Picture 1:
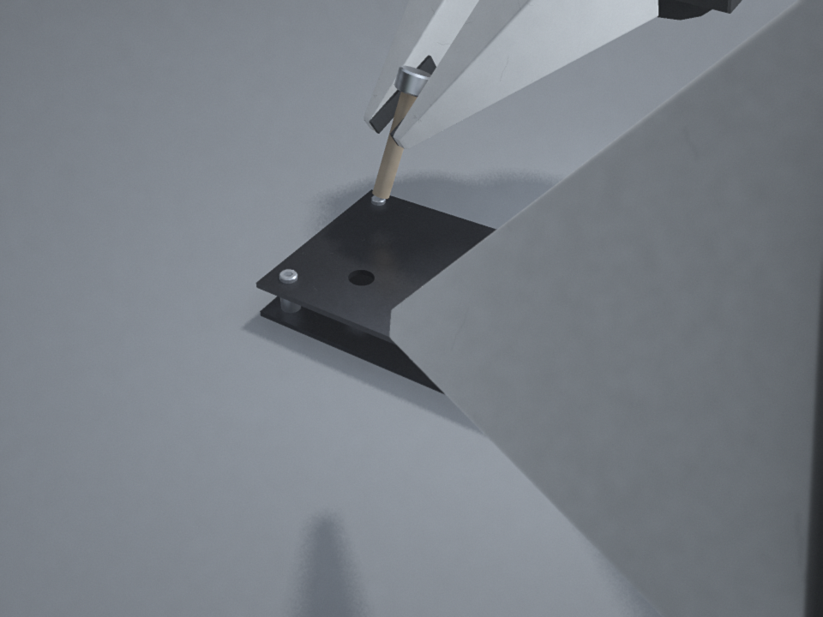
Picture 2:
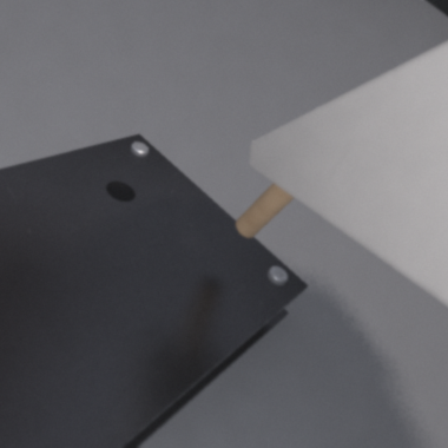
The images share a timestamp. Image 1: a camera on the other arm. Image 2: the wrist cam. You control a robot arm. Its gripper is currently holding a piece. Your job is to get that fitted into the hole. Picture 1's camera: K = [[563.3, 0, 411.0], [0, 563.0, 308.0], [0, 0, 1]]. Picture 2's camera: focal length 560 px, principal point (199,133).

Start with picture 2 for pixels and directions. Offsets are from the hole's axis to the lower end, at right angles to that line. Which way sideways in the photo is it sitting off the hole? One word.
right
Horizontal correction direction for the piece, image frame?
left
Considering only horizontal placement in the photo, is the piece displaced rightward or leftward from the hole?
It's displaced rightward.
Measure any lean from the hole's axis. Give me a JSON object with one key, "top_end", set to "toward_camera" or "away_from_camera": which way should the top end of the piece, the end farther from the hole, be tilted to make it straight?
{"top_end": "away_from_camera"}
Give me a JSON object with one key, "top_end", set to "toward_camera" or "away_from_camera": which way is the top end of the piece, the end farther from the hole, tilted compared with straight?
{"top_end": "toward_camera"}
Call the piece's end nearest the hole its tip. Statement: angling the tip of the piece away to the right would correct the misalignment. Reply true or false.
true
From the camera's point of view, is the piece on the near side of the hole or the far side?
The near side.
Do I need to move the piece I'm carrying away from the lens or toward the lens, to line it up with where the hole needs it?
I need to move it away from the lens.
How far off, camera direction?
3 mm too close to the camera.
